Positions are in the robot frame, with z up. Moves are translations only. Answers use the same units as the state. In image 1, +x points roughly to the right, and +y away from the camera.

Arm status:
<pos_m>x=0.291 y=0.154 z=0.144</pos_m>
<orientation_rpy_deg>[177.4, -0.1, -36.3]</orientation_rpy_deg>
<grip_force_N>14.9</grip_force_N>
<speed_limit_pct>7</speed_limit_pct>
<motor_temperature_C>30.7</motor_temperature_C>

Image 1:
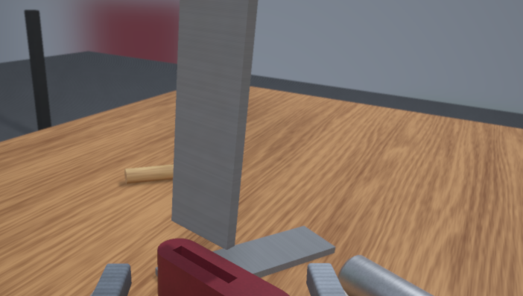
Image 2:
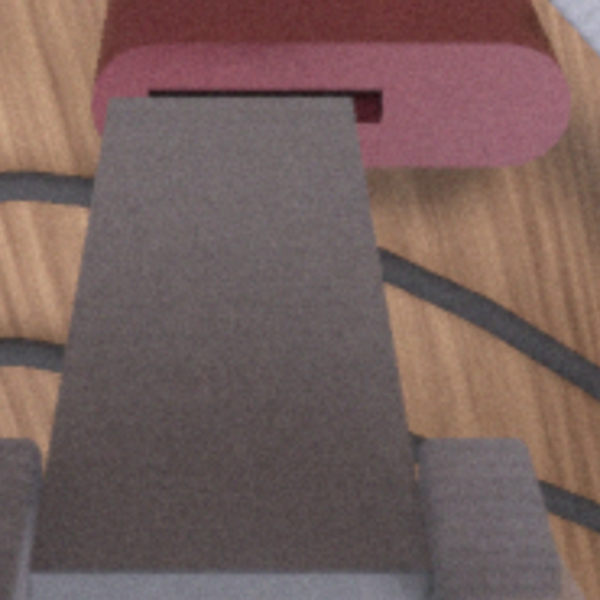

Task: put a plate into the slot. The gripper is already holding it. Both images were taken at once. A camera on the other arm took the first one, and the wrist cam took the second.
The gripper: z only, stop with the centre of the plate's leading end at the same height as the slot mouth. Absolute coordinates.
x=0.291 y=0.154 z=0.135
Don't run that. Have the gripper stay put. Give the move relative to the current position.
x=0.000 y=0.000 z=0.000
